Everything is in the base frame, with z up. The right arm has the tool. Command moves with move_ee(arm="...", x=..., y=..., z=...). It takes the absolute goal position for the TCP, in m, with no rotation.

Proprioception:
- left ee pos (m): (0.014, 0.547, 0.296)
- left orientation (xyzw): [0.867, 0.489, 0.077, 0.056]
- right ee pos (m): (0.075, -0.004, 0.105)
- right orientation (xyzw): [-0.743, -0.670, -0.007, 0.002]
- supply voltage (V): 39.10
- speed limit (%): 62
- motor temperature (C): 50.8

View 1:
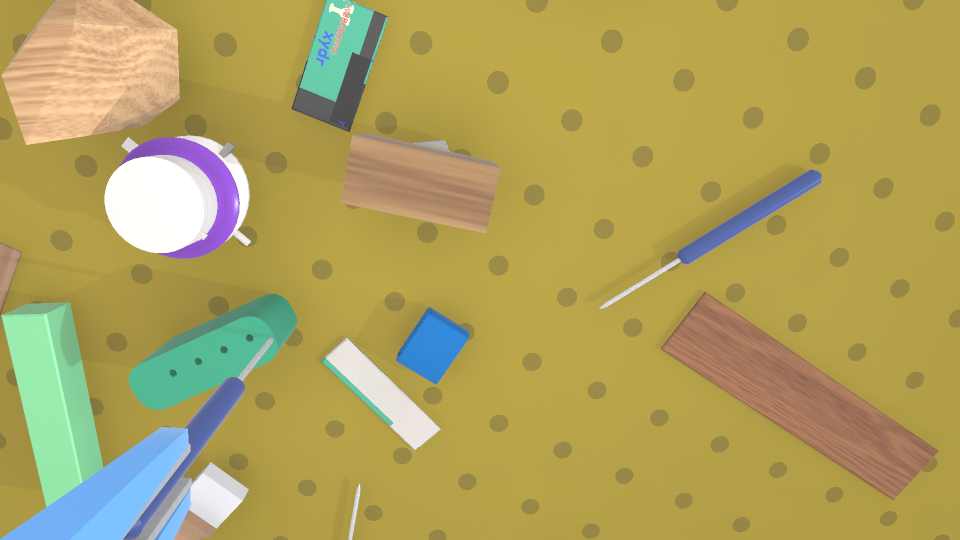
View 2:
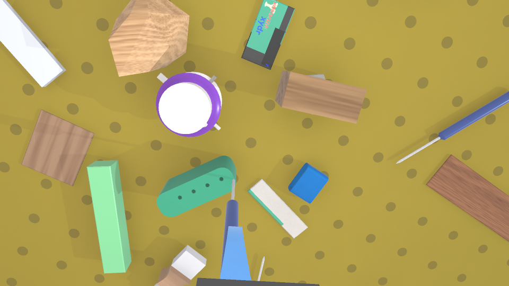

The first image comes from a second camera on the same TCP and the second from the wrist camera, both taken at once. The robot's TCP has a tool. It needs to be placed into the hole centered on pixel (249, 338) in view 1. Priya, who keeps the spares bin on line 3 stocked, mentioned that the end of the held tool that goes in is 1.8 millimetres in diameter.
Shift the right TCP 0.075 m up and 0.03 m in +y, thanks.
move_ee(arm="right", x=0.075, y=0.026, z=0.180)

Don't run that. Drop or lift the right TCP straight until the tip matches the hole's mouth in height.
move_ee(arm="right", x=0.075, y=-0.004, z=0.105)
